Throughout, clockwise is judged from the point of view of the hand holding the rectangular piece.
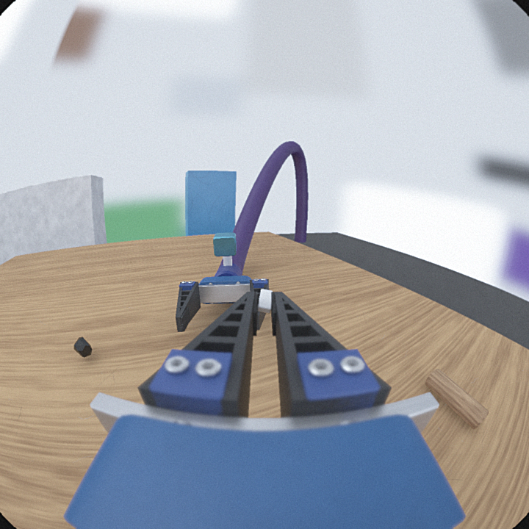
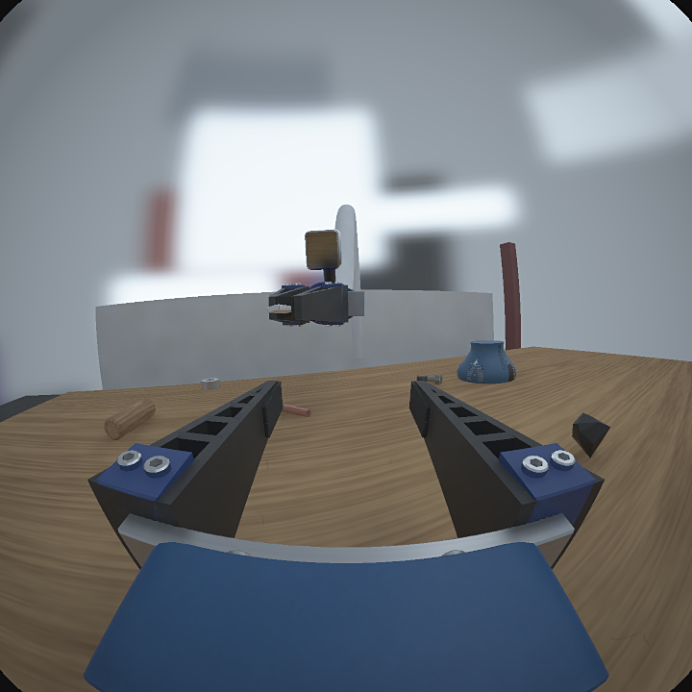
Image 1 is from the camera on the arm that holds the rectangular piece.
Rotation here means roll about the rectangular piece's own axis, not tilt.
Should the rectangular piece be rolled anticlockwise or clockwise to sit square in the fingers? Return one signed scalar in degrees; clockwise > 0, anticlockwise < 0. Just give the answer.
-10.8
